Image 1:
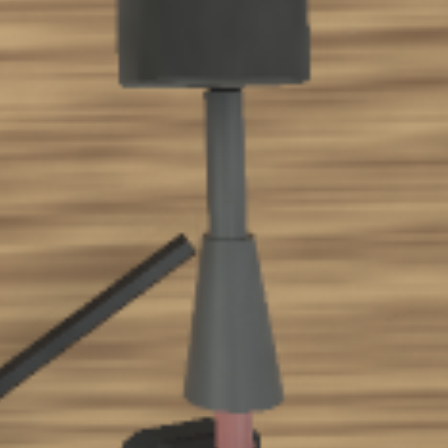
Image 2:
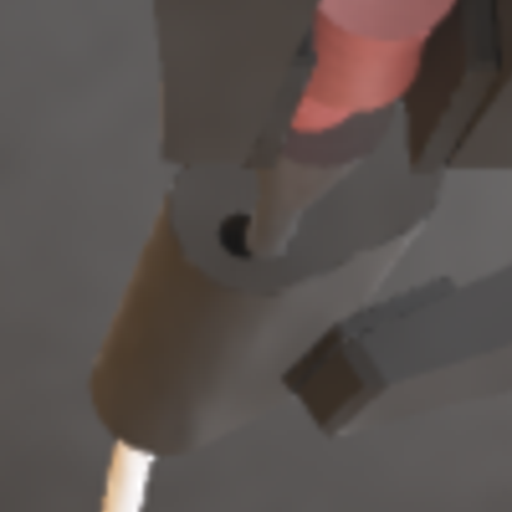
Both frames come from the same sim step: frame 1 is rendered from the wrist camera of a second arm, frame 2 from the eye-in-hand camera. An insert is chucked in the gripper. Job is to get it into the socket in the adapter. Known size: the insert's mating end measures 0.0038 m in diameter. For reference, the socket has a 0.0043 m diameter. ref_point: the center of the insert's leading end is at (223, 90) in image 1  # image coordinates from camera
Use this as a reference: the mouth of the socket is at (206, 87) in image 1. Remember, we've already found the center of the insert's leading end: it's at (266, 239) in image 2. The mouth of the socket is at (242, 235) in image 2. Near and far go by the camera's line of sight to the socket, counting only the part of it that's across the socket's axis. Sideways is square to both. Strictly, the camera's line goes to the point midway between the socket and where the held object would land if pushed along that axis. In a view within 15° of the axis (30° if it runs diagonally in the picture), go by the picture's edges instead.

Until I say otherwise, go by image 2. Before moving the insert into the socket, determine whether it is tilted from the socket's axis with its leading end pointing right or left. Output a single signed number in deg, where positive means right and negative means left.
2
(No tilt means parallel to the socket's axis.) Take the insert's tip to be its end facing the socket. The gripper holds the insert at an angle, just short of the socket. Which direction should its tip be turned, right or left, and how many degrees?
Left, 2 degrees
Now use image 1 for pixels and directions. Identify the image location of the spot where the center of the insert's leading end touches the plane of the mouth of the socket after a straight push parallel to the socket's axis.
(223, 86)
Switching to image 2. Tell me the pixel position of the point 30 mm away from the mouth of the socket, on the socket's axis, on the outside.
(331, 68)
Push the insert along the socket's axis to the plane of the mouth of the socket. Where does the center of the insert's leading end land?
(265, 241)
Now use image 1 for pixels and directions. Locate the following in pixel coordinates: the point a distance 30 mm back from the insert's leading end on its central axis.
(233, 392)
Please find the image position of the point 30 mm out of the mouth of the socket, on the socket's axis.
(213, 395)
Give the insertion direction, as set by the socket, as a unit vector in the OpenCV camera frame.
[-0.01, -1.00, 0.07]
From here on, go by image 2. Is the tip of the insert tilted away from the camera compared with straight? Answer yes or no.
yes
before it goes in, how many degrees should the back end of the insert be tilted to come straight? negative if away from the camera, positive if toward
-7°
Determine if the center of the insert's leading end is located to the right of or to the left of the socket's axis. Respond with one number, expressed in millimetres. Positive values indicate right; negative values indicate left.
2
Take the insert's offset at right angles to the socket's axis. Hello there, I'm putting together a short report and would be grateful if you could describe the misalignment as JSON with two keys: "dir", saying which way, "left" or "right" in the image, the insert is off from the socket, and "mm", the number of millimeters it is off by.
{"dir": "right", "mm": 2}
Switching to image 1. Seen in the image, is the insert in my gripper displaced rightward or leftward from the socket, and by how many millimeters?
Rightward, 2 mm
